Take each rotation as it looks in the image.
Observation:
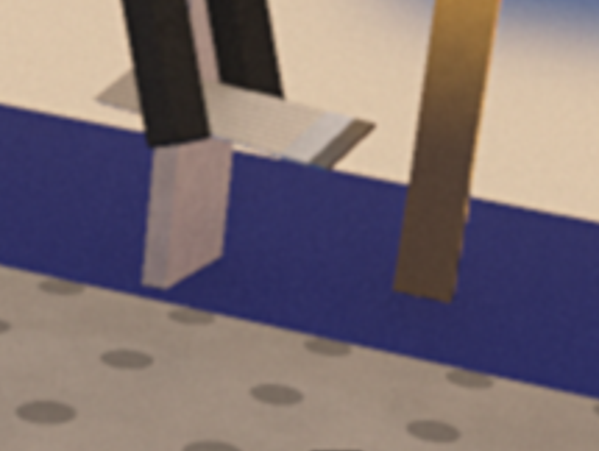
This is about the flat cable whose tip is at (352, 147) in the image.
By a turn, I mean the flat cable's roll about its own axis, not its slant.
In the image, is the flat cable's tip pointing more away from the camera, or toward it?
toward
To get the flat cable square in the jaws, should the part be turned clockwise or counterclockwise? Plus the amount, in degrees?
31° clockwise
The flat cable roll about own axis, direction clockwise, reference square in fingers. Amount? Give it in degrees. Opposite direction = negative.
-31
